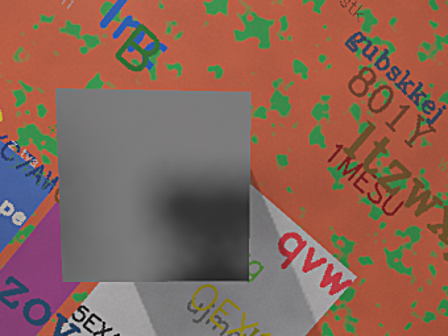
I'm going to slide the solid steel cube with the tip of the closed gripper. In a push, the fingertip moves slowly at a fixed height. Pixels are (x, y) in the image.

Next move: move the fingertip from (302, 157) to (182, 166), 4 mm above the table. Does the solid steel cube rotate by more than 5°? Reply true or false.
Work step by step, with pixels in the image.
In the image, it goes mostly left.
The center of mass is at (170, 193). Projected to the push's height, it's at (177, 196).
The push's line passes above the center of mass.
Pushing left, above the center of mass, turns it counterclockwise.
Answer: true
